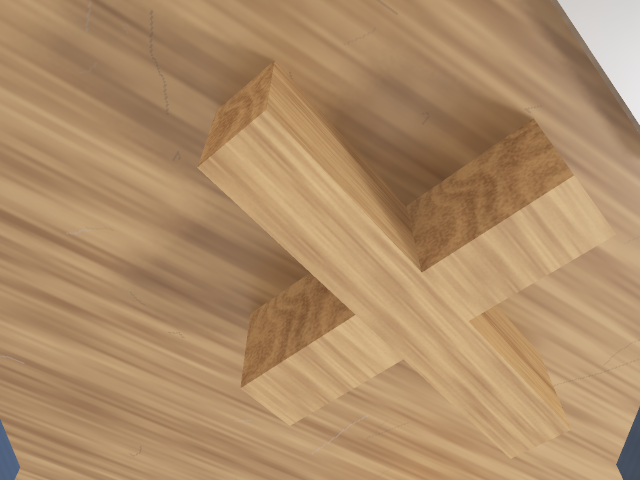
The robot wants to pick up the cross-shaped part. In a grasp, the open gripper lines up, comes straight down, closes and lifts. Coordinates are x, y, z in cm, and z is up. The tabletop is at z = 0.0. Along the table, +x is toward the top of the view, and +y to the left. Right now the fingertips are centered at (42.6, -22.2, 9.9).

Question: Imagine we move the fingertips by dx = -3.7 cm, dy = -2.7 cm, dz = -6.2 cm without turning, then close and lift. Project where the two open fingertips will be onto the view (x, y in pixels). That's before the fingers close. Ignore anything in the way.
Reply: (250, 328) and (595, 326)

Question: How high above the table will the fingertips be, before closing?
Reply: 3.7 cm

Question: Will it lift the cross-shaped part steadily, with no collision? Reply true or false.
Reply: false
